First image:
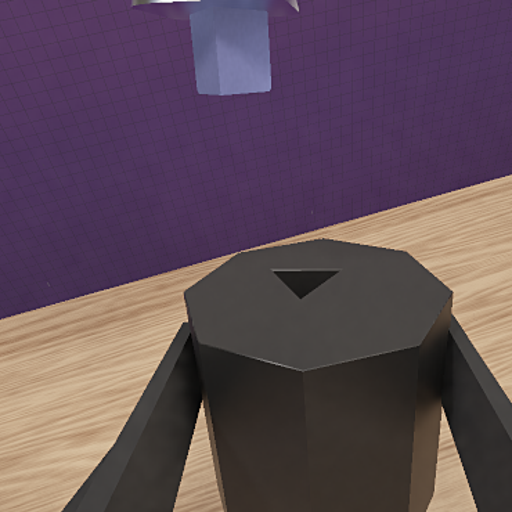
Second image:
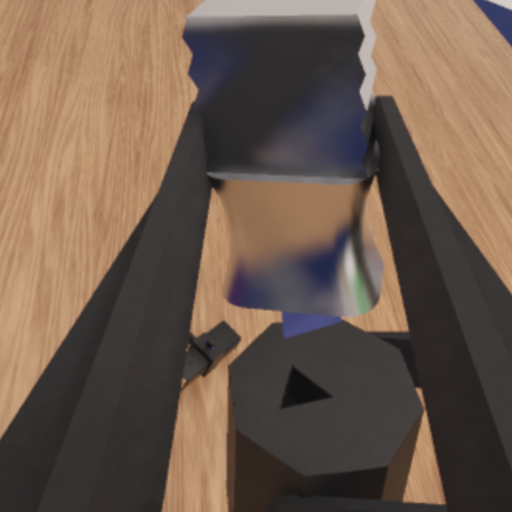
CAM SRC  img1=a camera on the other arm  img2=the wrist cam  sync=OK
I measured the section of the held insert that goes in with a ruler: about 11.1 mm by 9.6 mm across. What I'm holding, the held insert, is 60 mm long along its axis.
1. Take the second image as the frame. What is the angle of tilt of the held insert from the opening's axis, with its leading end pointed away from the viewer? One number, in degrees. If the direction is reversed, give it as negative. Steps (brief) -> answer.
If it were straight, the held insert would be seen about 46° from end-on
It's seen about 47° from end-on
Its rear end leans 47 - 46 = 1° away from the viewer, so its leading end points toward the viewer
=> -1
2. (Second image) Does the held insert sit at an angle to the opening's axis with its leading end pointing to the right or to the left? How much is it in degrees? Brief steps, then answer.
Leading end at [307, 319]
50 mm back along its center line: [286, 66]
If it were straight, that would be at [331, 70]
The difference has a component of 45.1 px to the left
At about 6.73 px/mm, that's 45.1 / 6.73 = 6.7 mm
Its rear end leans asin(6.7 / 50) = 8° that way, so its leading end points to the right
=> right, 8°
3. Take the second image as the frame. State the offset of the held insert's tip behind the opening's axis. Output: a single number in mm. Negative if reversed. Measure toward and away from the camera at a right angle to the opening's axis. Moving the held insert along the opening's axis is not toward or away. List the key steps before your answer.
The second image: leading end at [307, 319], opening at [301, 389]
The first image: leading end at [230, 93], opening at [304, 278]
Let g be the gap along the axis, d the offset away from the second image's camera, and s the offset to the right in the second image
s ≈ -0.3 mm
In the second image it looks 12.2 mm out along the axis: 0.64 g + 0.77 d = 12.2
In the first image it looks 26.9 mm out along the axis: 0.89 g - 0.45 s = 26.9
Solving: g = 30.1 mm, d = -9.2 mm
=> -9.2
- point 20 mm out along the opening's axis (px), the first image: [298, 160]
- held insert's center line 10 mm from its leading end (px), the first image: [223, 14]
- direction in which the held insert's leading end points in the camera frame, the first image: [0.04, 0.91, 0.41]
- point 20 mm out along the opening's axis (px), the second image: [308, 322]
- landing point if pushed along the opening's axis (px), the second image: [297, 425]
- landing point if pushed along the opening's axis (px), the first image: [250, 281]
